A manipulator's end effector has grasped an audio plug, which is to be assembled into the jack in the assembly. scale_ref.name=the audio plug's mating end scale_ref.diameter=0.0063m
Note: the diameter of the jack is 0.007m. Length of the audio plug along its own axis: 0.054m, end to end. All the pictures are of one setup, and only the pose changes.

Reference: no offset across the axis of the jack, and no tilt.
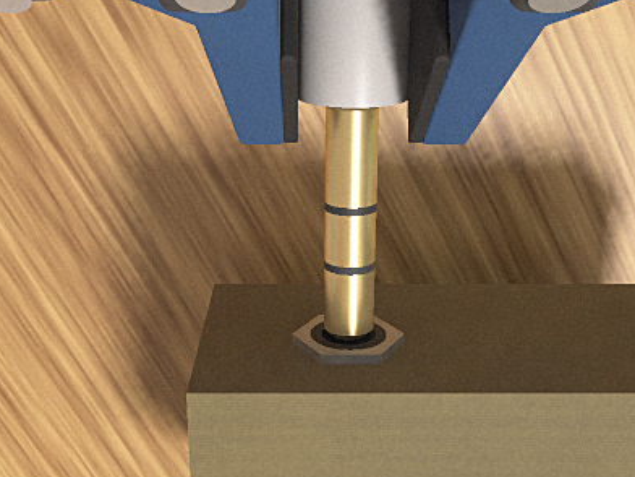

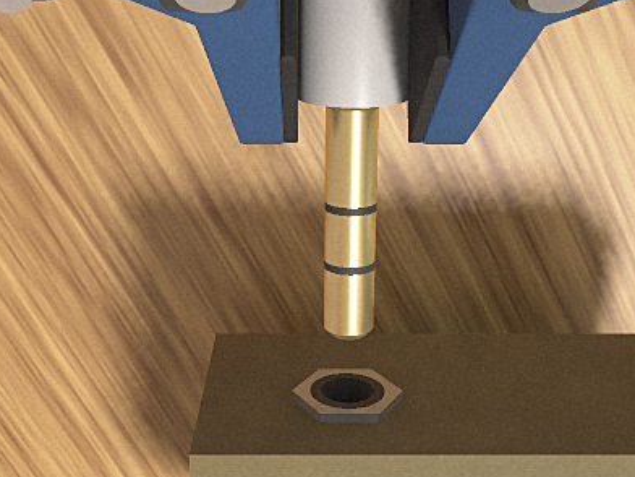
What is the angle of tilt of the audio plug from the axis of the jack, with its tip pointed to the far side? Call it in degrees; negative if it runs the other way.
0

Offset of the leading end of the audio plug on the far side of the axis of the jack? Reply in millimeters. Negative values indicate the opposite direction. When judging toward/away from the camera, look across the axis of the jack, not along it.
+0.1
